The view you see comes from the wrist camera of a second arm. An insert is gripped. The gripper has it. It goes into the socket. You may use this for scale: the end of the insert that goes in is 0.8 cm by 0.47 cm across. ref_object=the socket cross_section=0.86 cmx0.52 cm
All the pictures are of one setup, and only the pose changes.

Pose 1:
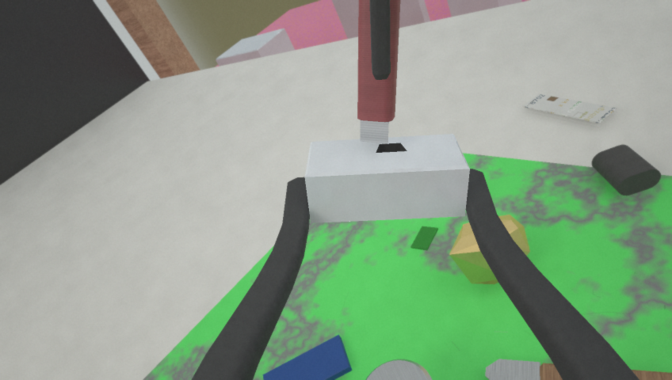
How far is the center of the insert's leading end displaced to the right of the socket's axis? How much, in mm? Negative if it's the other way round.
-4.2
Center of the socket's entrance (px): (390, 147)
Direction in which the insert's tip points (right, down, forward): [0.01, 0.90, 0.43]

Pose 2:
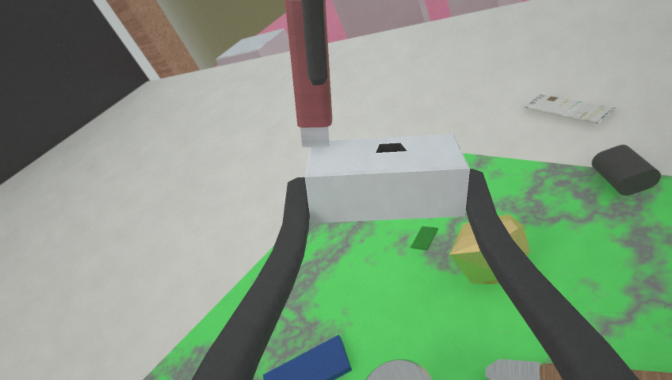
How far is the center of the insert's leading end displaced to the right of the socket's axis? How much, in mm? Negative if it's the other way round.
-21.4
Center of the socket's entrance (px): (390, 147)
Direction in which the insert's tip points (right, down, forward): [0.05, 0.88, 0.48]

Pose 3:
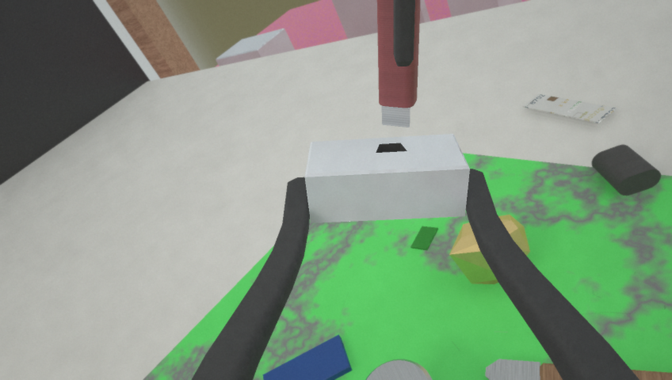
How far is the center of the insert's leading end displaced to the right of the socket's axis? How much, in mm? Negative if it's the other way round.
2.0
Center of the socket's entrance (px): (390, 147)
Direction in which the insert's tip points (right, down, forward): [0.07, 0.81, 0.58]
